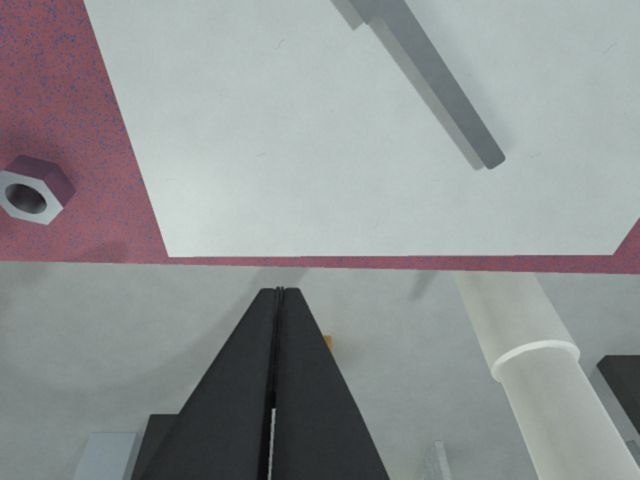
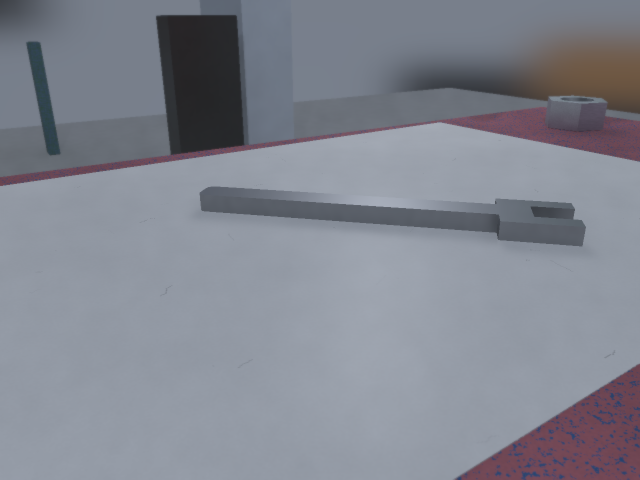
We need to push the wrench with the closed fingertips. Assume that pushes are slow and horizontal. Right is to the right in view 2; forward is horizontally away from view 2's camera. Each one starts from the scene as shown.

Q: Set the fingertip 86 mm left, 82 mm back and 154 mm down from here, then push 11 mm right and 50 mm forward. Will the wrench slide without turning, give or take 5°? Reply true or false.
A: false

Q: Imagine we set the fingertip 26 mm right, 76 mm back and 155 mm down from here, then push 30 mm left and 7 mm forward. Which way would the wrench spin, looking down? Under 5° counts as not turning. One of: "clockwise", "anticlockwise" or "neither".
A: neither

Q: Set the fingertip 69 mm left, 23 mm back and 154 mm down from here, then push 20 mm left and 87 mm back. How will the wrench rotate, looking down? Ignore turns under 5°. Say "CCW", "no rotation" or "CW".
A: CCW

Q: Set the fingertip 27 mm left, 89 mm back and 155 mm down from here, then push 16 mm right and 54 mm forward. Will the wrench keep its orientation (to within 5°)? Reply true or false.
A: false

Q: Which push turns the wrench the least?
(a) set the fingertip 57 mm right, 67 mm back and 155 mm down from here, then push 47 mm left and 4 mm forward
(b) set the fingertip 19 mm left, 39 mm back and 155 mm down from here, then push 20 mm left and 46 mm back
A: (a)

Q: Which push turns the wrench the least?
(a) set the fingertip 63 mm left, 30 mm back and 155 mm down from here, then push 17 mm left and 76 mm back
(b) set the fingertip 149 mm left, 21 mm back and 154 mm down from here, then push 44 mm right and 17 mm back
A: (b)

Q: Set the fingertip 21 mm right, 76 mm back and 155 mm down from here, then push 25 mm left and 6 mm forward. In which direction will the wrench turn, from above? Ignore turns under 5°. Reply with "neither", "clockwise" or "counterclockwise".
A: neither
